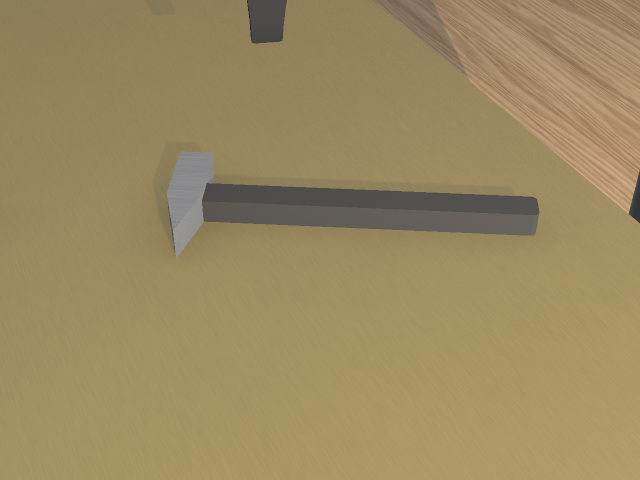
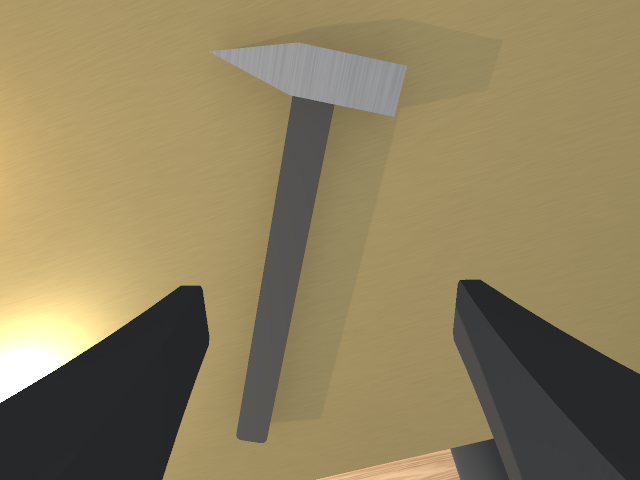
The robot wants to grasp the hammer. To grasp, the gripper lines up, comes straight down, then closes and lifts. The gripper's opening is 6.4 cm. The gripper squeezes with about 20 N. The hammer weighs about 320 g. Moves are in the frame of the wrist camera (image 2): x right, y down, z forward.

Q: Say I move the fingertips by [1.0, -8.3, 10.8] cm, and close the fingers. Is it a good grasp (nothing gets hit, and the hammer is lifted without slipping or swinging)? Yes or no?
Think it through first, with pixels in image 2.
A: Open fingertips: [281, 111] and [409, 108]
Their height above the table: 0.7 cm
Way in: clear.
The fingers overlap it by 1.6 cm from their tips.
Width at the pads: 5.3 cm
Once gripped, the pads press on it about 10° from head-on.
Weight: about 320 g
Center of mass: [317, 111], 1.1 cm horizontally from the middle of where it's gripped
The pads can hold that.
Answer: Yes
